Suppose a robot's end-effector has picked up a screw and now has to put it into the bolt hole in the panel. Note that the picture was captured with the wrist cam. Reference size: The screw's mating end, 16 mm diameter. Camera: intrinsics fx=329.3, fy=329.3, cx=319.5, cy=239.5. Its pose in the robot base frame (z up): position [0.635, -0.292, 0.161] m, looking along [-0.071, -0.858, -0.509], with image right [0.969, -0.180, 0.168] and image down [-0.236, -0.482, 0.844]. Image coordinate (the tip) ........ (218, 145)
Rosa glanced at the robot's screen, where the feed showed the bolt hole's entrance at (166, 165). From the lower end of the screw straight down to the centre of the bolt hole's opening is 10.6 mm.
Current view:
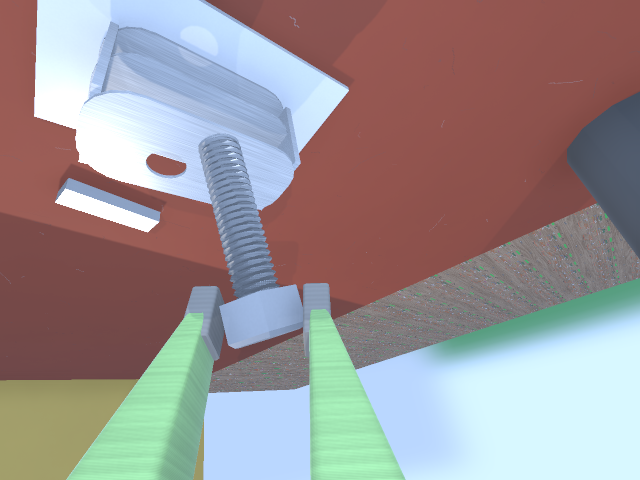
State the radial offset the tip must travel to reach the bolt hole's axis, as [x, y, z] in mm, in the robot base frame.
[-29.7, -12.0, 0.0]
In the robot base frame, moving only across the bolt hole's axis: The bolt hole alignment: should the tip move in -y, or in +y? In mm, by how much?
-y, 12.0 mm
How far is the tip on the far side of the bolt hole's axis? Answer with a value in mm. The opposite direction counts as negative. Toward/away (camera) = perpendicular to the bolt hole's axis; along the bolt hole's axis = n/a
-25.4
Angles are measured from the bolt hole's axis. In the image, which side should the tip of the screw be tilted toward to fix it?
Right
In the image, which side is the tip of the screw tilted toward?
Left
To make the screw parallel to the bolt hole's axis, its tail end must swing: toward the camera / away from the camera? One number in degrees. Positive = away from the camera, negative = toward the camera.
-12
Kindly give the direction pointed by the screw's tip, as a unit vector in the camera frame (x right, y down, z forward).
[-0.30, -0.92, 0.25]
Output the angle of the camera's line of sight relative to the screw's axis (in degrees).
56°
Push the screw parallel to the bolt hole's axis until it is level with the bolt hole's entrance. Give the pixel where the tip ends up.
(218, 126)
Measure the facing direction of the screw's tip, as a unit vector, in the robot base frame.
[-0.09, 0.28, -0.95]
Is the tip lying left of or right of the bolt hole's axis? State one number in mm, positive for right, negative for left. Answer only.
19.6
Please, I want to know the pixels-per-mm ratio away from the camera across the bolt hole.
1.6
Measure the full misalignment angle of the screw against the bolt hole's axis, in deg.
17°
